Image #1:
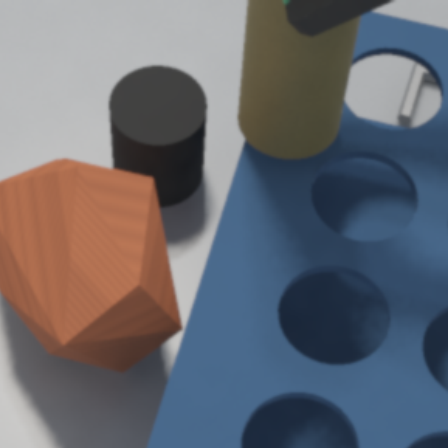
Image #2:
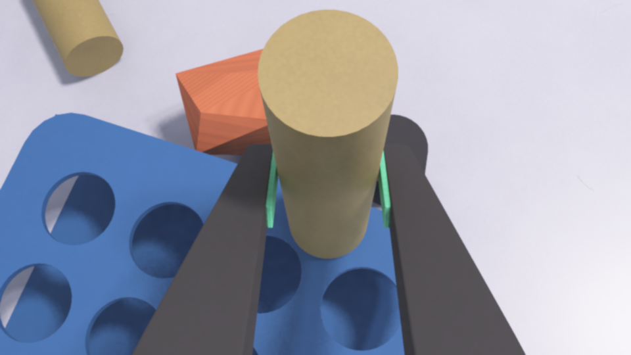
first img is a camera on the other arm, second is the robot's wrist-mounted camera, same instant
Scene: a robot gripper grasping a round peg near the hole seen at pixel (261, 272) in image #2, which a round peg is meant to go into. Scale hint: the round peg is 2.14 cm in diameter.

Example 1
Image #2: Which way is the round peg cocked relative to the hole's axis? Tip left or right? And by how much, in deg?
Left, 5°

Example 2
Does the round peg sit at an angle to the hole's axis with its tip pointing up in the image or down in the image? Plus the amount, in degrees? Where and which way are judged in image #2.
Up, 1°

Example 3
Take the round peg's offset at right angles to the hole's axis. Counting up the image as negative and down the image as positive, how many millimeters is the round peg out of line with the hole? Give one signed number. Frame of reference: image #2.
-14 mm

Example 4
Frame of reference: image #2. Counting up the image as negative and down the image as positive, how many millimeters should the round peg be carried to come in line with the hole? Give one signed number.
+14 mm
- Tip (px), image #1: [288, 119]
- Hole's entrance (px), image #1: [364, 195]
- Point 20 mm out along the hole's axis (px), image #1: [380, 136]
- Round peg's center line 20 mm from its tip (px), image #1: [298, 48]
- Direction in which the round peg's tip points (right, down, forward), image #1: [-0.03, 0.51, 0.86]
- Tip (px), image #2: [328, 219]
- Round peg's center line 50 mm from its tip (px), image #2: [328, 158]
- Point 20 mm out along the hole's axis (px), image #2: [247, 257]
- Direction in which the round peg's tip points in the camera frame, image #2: [0.02, 0.31, 0.95]
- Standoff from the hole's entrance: 2 mm
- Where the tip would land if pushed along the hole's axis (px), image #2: [328, 221]
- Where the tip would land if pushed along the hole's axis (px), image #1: [287, 125]
